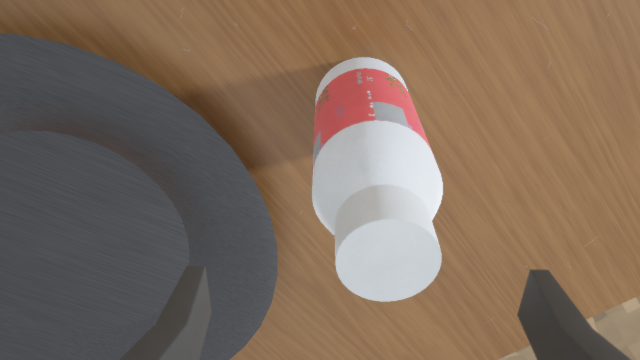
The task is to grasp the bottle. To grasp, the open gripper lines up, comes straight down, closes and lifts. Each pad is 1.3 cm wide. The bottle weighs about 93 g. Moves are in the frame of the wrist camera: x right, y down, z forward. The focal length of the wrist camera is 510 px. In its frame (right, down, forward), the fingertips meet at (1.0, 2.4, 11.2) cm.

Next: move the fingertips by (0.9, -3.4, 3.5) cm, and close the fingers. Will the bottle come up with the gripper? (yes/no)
no

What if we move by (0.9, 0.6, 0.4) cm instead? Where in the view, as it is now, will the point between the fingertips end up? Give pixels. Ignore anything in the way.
(402, 316)

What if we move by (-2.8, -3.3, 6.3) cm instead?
(268, 156)
